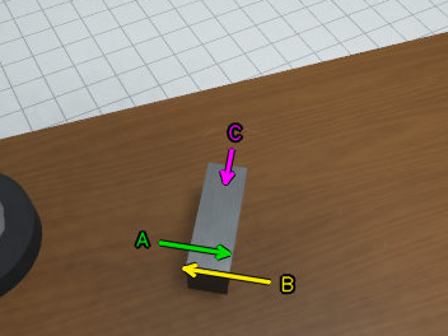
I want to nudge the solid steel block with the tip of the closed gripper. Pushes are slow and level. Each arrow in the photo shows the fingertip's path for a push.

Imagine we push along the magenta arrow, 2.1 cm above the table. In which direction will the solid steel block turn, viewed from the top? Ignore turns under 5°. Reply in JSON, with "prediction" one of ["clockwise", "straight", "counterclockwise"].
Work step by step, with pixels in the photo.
The push goes from (231, 150) to (225, 182).
In the photo, it goes mostly down.
The center of mass is at (217, 227). Projected to the push's height, it's at (217, 222).
The push's line passes through the center of mass.
Pushing down, through the center of mass, slides it with almost no turn.
Answer: {"prediction": "straight"}
